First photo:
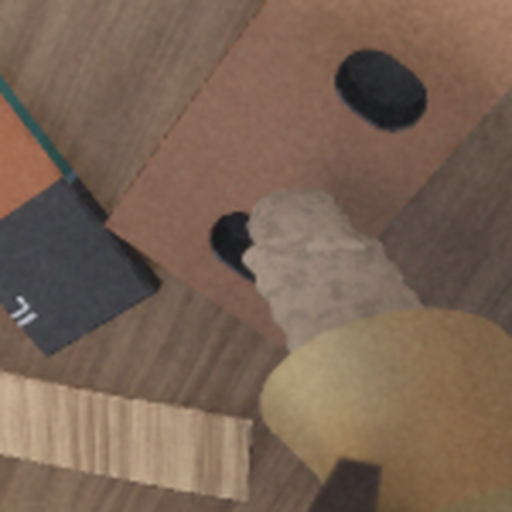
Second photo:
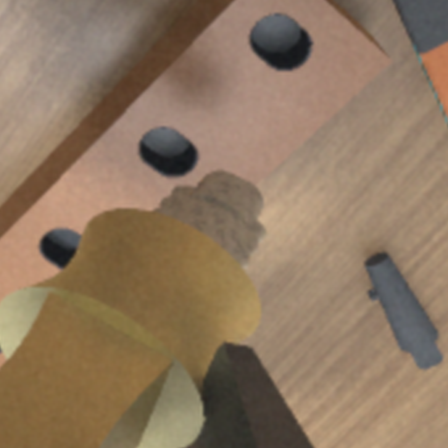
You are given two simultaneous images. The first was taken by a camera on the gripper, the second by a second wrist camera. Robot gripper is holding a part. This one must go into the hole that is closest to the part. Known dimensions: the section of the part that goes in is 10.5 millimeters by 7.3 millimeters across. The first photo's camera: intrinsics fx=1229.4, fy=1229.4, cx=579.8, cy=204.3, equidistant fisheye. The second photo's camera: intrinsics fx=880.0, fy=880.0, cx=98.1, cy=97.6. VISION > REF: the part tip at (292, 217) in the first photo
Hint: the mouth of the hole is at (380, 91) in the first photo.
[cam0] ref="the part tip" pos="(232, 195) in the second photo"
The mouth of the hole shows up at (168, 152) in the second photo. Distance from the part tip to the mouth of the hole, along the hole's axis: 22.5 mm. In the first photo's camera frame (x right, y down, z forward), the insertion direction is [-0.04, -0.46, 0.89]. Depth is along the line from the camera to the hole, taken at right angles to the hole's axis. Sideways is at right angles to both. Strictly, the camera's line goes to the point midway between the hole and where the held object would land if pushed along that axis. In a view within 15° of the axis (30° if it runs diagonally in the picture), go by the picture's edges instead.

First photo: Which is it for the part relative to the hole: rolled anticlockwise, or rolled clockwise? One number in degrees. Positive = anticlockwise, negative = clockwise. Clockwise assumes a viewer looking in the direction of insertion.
25

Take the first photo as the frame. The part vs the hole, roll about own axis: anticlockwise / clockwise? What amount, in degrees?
25° anticlockwise

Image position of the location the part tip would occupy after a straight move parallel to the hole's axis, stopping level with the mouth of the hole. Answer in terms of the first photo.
(323, 132)

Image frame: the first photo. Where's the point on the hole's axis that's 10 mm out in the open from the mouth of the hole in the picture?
(371, 123)

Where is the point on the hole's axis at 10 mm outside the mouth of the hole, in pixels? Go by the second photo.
(174, 182)

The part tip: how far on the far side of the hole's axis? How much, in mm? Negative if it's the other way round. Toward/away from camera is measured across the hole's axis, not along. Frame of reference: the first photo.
7.8

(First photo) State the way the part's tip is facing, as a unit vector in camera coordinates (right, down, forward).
[-0.49, -0.52, 0.70]

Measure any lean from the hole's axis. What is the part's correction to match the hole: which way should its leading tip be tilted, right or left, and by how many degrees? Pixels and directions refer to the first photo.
Right, 29 degrees

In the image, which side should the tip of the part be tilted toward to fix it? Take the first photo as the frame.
Right

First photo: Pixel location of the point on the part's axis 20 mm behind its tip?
(359, 327)

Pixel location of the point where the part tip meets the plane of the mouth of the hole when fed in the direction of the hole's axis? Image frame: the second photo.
(211, 126)

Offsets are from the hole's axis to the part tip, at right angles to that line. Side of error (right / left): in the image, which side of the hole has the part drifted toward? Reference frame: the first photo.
Left

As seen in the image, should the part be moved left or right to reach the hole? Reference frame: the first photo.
Right
